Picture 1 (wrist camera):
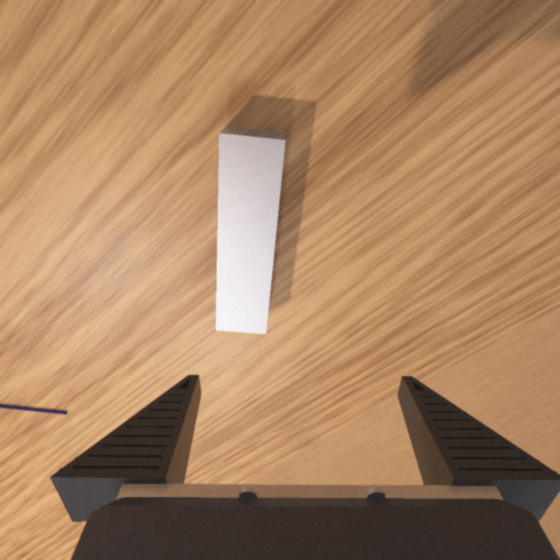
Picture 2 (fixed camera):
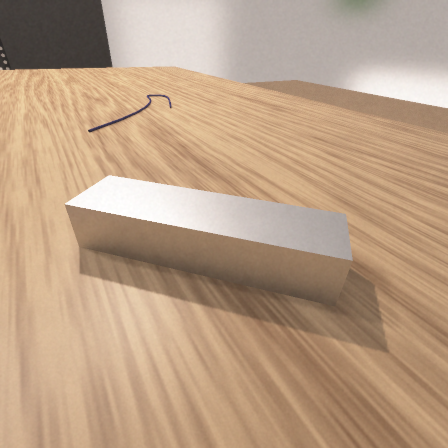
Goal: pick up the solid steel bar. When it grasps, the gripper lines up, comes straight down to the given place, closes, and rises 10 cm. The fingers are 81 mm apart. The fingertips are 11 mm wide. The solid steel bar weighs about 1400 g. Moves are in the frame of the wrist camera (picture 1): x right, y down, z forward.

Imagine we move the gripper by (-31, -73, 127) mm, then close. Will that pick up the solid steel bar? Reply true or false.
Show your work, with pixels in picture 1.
Open fingertips: (196, 239) and (303, 240)
Their height above the table: 10 mm
Way in: clear.
The fingers overlap it by 20 mm from their tips.
Width at the pads: 41 mm
Once gripped, the pads press on it about 5° from head-on.
Weight: about 1400 g
Center of mass: (247, 239), 3 mm horizontally from the middle of where it's gripped
The pads can hold that.
Answer: true

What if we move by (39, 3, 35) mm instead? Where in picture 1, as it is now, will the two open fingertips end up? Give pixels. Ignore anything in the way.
(293, 371) and (454, 372)

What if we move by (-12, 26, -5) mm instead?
(166, 455) and (373, 456)

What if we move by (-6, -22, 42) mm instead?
(206, 319) and (362, 320)

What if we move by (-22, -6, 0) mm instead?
(145, 368) and (345, 370)
